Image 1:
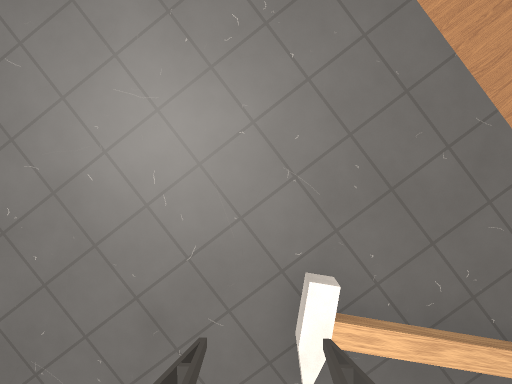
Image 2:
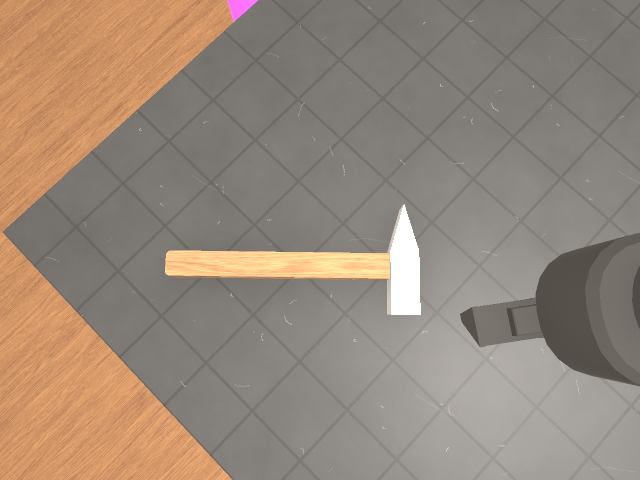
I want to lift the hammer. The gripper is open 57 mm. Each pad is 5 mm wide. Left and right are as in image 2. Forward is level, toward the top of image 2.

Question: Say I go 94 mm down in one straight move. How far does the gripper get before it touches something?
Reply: All the way
